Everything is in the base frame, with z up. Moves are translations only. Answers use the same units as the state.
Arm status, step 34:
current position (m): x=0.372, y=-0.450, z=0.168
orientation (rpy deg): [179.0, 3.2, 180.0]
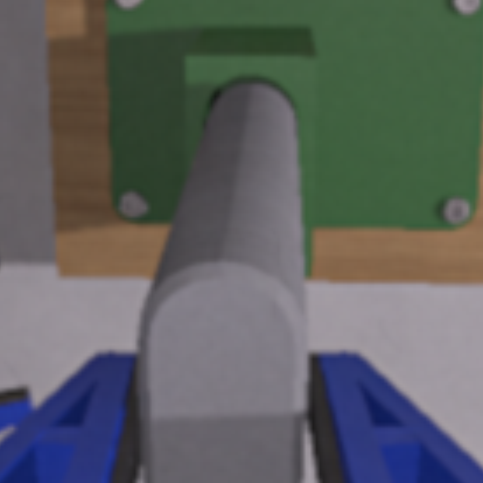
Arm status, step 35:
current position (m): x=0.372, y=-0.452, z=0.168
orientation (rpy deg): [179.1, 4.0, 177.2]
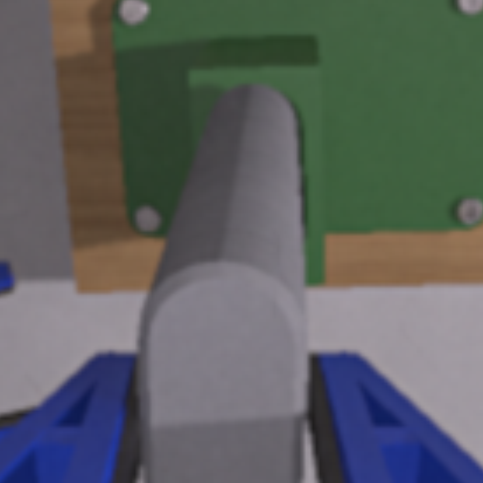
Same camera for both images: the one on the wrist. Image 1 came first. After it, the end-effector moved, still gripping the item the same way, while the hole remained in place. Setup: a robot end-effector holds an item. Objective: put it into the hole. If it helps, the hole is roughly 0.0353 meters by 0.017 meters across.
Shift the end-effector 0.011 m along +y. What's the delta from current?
x=0.000, y=0.011, z=0.000
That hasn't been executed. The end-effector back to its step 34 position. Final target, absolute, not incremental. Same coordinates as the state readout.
x=0.372, y=-0.450, z=0.168
